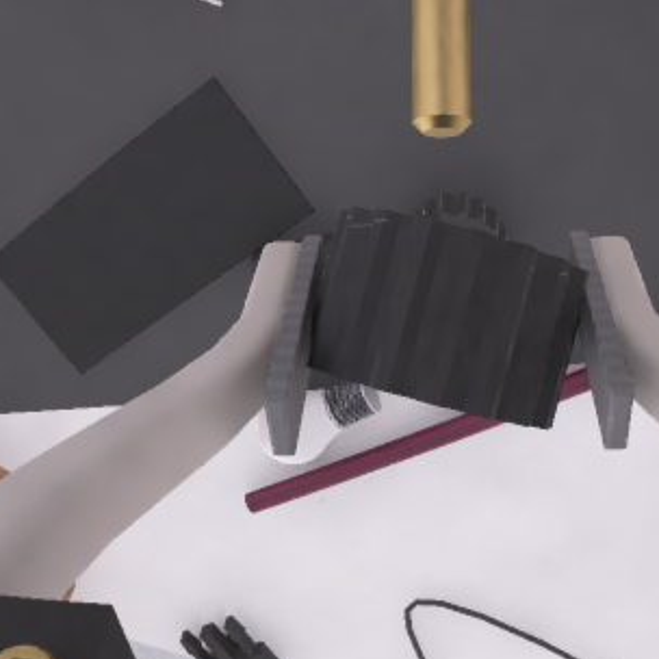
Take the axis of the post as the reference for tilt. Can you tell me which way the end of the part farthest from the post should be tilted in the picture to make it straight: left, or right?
Right

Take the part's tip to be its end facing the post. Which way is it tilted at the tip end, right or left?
right

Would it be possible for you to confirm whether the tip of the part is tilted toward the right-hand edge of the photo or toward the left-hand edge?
It is tilted toward the right-hand edge.

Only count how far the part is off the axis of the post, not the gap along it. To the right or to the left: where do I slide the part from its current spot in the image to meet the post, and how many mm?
To the left, 3 mm

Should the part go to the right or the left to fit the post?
It should go to the left.

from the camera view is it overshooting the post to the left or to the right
to the right

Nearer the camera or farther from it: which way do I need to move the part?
Farther from it.

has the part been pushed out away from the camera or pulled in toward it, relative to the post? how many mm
pulled in toward the camera, 5 mm

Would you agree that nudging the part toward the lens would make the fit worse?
Yes
